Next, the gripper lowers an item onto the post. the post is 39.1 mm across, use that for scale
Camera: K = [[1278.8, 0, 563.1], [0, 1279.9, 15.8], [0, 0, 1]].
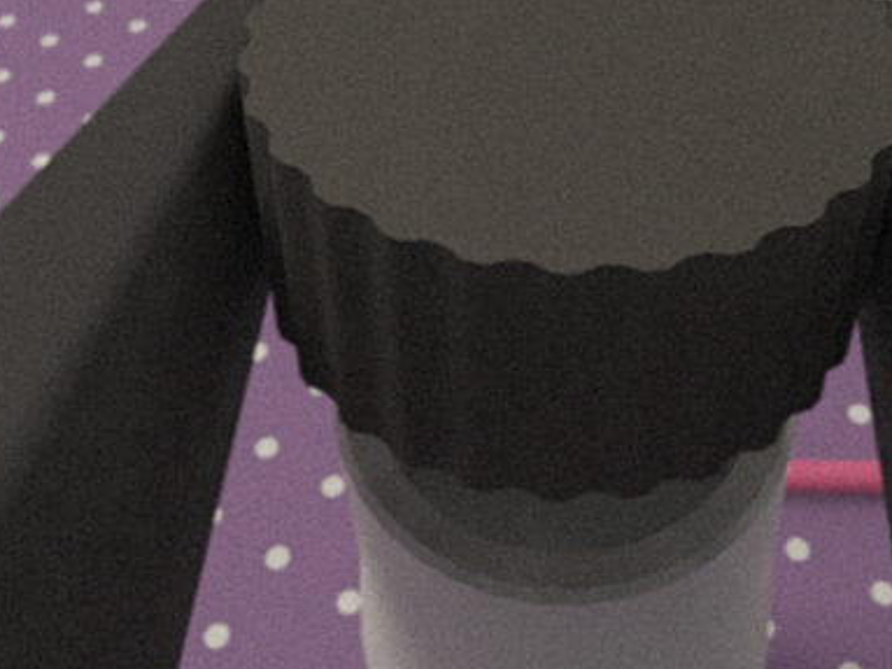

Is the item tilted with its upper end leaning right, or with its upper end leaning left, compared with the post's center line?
right
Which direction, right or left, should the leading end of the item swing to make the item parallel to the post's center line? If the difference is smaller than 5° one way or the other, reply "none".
none
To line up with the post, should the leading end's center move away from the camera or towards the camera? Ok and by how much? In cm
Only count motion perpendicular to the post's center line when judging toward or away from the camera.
0.0 cm
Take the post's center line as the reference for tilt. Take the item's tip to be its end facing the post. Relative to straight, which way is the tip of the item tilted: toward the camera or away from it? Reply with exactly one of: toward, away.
toward
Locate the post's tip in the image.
(565, 371)
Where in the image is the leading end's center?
(565, 245)
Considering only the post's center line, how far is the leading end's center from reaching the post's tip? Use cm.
1.6 cm
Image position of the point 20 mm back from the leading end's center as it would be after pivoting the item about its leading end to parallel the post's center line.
(565, 48)
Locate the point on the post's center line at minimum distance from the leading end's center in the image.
(565, 245)
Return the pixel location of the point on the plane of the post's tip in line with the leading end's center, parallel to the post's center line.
(565, 371)
